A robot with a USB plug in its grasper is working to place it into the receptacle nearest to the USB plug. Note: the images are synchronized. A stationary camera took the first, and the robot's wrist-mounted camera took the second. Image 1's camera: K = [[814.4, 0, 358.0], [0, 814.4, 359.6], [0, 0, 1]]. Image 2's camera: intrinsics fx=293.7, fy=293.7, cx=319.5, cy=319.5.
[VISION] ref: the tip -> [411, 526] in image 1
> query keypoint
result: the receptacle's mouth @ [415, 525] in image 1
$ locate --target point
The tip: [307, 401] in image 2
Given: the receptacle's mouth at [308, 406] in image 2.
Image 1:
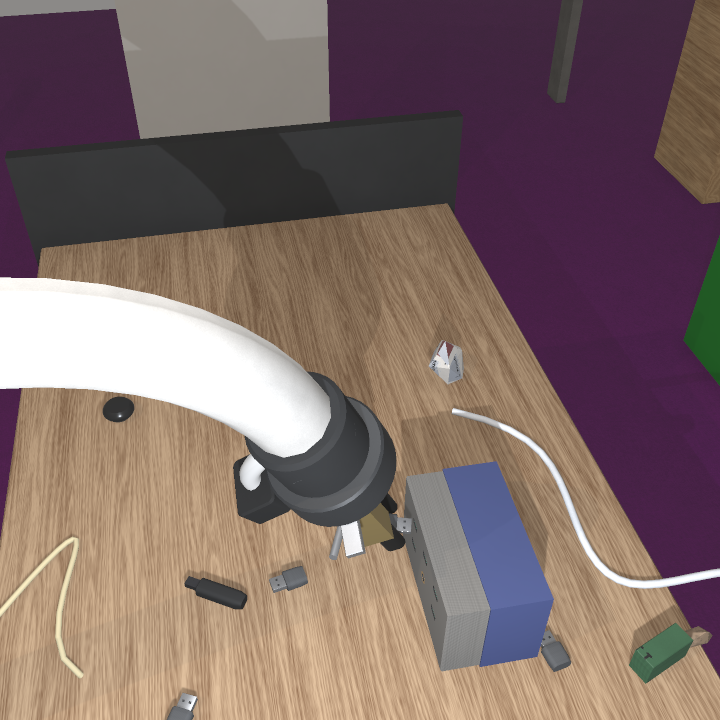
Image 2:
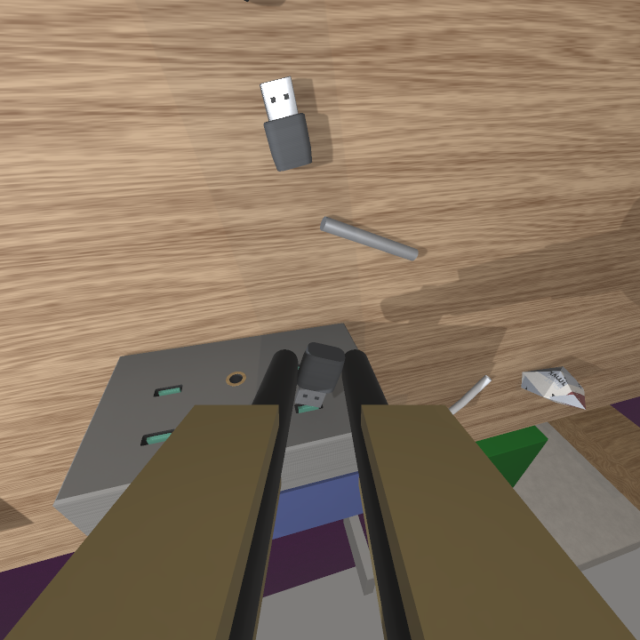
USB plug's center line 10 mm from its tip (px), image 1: [399, 525]
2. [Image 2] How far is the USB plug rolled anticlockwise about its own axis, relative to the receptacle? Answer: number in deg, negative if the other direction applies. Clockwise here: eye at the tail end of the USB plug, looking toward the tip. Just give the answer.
-14
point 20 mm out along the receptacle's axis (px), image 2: [307, 375]
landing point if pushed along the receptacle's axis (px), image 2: [308, 406]
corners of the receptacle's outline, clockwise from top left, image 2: [294, 404], [320, 399], [323, 408], [296, 413]
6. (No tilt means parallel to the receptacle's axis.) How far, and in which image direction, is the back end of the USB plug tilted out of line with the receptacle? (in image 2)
16° to the right
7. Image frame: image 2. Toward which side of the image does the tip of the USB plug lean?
Left
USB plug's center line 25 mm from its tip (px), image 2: [323, 360]
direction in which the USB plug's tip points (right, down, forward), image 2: [-0.27, 0.82, 0.50]
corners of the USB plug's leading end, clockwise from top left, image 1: [411, 518], [411, 532], [410, 534], [411, 520]
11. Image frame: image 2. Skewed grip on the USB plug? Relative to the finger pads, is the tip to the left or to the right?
left
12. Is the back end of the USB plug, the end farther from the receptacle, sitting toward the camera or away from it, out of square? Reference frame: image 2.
Away from it
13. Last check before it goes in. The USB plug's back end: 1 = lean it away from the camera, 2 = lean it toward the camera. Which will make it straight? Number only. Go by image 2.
2
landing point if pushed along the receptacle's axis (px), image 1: [415, 525]
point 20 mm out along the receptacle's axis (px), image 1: [391, 529]
